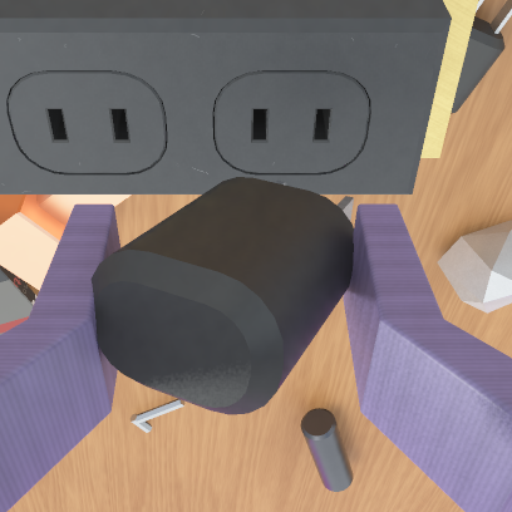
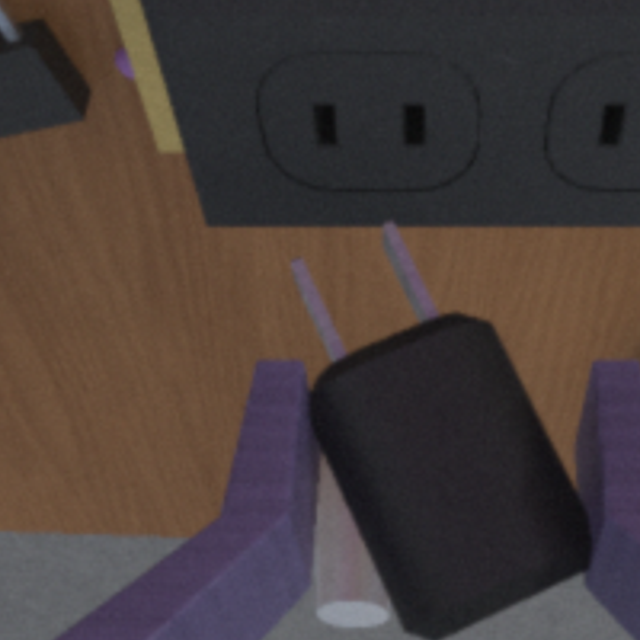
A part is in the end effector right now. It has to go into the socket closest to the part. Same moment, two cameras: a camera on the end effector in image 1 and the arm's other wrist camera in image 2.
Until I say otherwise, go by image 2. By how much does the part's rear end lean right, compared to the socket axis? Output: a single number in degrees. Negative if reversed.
28
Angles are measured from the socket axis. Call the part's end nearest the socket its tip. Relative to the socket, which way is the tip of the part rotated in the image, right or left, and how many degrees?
Left, 28 degrees
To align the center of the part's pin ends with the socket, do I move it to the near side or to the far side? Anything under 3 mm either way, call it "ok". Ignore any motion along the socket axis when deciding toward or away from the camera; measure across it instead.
ok
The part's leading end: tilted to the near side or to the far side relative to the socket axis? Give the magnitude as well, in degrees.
near side, 17°
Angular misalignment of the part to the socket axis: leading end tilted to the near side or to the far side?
near side
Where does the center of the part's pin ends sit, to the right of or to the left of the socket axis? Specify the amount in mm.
left, 2.7 mm
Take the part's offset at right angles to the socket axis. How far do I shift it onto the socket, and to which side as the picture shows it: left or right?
2.7 mm to the right
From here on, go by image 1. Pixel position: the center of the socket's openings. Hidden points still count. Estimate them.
(291,126)
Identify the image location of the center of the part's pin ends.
(313,204)
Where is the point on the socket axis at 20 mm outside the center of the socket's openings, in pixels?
(297,189)
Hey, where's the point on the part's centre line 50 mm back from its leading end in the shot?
(172,340)
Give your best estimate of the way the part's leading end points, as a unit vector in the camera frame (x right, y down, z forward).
[0.43, -0.33, 0.84]
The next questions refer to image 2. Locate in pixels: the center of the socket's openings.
(369,126)
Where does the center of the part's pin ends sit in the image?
(341,249)
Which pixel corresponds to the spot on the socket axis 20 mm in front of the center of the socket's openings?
(363,230)
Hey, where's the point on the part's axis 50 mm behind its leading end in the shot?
(508,598)
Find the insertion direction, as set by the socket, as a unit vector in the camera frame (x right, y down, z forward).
[0.00, -0.86, 0.51]
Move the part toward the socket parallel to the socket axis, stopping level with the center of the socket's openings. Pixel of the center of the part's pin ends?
(351,123)
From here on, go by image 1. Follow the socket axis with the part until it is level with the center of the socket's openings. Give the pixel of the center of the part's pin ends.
(304,128)
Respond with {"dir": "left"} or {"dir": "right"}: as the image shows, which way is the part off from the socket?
{"dir": "right"}
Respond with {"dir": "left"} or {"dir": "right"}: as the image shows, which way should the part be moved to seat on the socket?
{"dir": "left"}
